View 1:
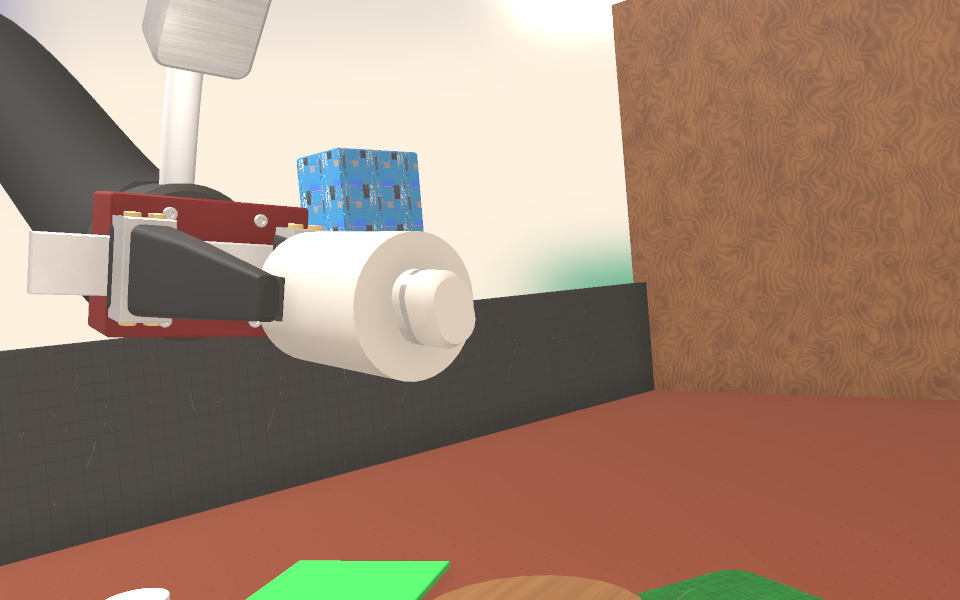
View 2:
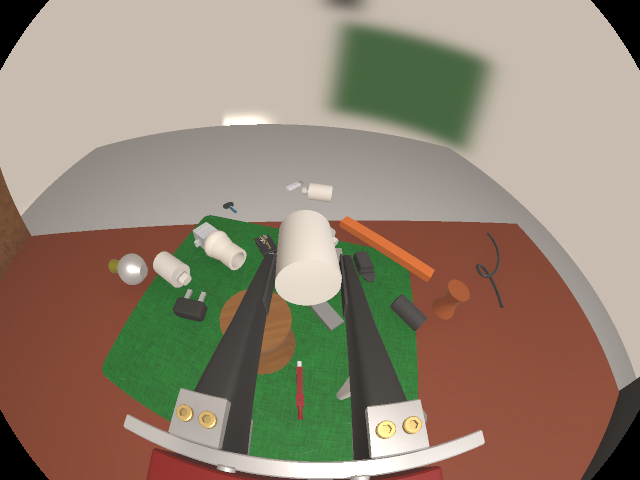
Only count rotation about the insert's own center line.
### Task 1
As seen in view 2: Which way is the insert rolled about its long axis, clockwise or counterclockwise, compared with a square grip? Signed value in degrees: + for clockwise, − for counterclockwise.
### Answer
20
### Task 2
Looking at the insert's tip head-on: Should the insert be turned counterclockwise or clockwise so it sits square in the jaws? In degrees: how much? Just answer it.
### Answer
Clockwise, 20°
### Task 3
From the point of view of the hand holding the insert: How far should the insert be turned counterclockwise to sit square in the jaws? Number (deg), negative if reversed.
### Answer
20
